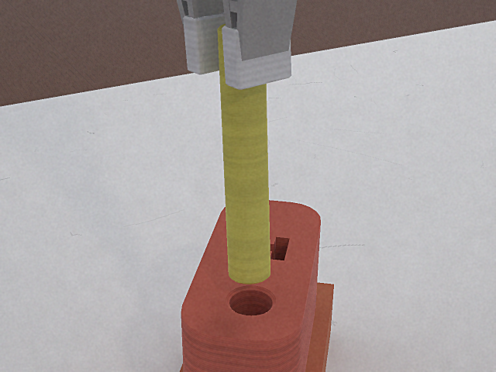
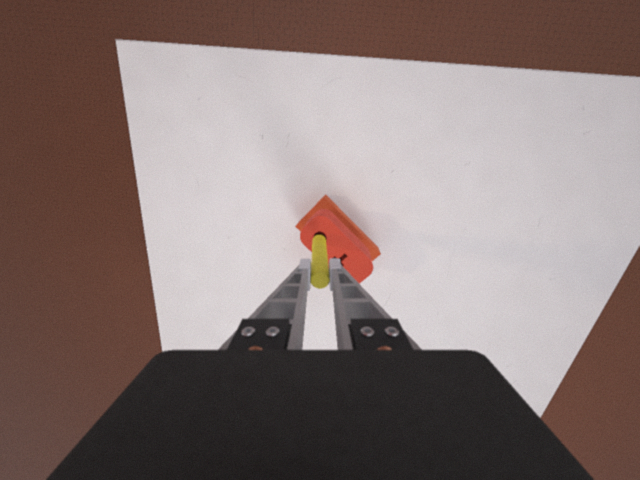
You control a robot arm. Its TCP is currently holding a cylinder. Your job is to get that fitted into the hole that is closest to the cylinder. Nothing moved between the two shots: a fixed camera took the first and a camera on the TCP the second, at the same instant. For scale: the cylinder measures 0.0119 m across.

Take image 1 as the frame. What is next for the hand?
Swing the cylinder's back end 2° right and 7° closer to the camera, pivoting on its tip. Then push it straight in.
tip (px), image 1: [249, 275]
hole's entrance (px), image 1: [251, 300]
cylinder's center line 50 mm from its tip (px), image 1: [243, 103]
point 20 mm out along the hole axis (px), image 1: [251, 241]
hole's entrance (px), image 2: [319, 238]
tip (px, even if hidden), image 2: [319, 240]
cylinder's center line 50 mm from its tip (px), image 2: [319, 266]
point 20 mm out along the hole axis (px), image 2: [317, 245]
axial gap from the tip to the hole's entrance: 8.5 mm
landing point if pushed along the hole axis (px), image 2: [320, 238]
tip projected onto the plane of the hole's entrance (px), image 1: [249, 299]
